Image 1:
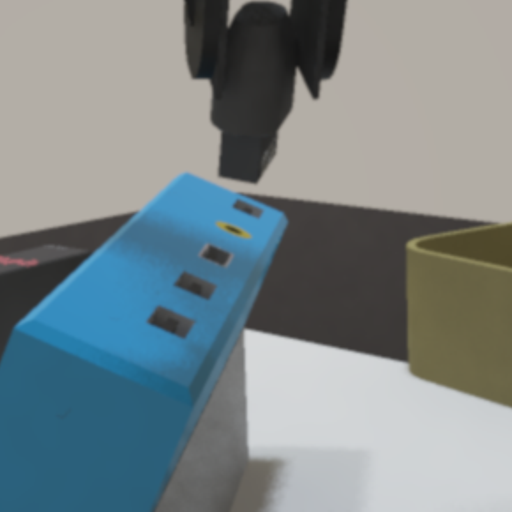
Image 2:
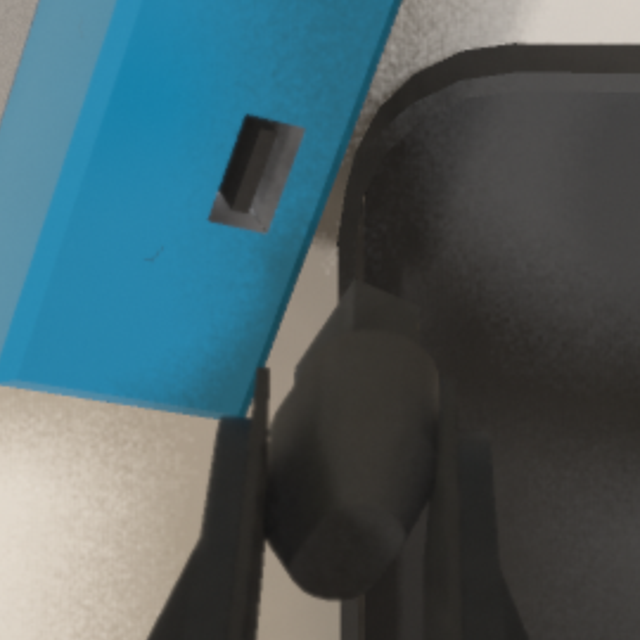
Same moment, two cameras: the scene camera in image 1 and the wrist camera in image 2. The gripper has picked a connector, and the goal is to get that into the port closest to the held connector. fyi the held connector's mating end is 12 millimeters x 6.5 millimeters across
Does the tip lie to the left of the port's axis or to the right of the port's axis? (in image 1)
right
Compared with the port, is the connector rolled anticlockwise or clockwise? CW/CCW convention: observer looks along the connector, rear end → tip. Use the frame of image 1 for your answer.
clockwise
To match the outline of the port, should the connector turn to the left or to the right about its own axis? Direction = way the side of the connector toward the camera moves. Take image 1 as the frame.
right
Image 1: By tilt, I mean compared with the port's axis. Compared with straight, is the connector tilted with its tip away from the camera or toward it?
It's tilted with its tip away from the camera.
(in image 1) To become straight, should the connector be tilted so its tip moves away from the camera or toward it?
It should be tilted so its tip moves toward the camera.
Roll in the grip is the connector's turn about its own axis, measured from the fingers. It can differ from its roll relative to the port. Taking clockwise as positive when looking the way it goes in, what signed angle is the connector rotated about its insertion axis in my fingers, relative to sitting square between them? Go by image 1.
25°
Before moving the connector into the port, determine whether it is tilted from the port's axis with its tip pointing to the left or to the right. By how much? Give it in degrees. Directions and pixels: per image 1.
16 degrees right
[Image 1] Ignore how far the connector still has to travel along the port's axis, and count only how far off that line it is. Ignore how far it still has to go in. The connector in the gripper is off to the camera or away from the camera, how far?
To the camera, 3.0 mm.
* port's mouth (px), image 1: [171, 321]
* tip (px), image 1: [247, 166]
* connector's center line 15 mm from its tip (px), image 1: [254, 80]
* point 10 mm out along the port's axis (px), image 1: [193, 268]
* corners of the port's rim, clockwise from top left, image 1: [158, 304], [195, 321], [184, 339], [145, 322]
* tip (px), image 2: [356, 335]
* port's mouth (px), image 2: [256, 174]
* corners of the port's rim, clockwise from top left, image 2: [245, 113], [306, 128], [267, 233], [206, 221]
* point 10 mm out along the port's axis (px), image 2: [284, 213]
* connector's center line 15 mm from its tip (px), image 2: [351, 452]
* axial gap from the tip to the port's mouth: 29.9 mm
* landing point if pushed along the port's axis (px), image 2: [264, 202]
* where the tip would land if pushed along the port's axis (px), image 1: [178, 330]
